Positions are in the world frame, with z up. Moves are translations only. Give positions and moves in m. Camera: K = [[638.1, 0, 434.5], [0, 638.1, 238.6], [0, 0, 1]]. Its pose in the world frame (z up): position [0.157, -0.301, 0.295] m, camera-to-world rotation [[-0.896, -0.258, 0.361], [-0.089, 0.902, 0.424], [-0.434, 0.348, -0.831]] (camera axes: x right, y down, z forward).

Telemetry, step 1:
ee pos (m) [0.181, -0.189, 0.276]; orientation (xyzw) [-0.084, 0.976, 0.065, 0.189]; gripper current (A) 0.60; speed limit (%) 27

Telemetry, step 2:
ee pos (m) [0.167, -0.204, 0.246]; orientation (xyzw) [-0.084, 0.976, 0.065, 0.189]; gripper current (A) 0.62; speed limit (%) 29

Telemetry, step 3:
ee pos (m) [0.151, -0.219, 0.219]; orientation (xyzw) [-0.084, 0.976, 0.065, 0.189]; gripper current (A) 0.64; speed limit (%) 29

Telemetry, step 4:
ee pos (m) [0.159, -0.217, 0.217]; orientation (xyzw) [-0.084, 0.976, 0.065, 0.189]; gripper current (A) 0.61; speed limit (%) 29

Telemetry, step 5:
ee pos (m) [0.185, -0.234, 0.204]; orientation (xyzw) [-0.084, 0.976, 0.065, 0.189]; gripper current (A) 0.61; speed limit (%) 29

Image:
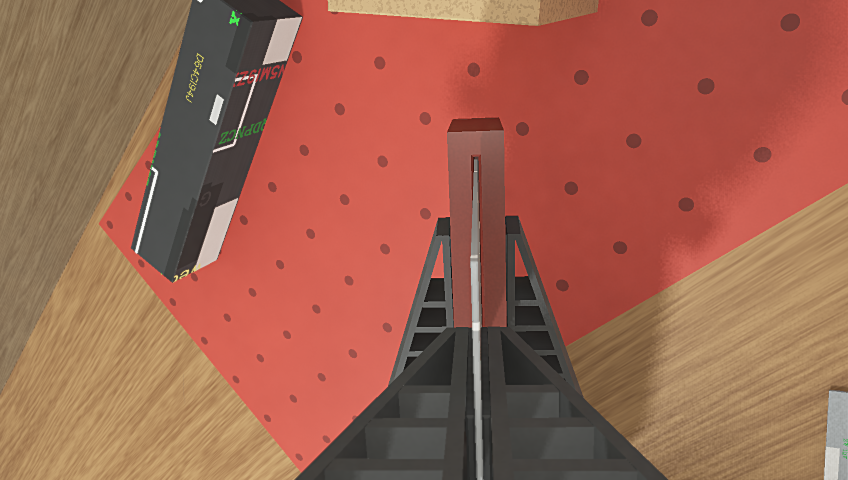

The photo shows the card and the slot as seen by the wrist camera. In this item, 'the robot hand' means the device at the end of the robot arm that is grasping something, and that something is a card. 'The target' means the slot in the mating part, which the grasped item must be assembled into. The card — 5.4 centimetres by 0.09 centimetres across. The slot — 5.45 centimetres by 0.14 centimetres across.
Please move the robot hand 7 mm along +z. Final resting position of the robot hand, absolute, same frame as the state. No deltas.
[0.185, -0.234, 0.211]
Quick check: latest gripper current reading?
0.61 A
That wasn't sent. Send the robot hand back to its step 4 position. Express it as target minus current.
[-0.026, 0.017, 0.013]
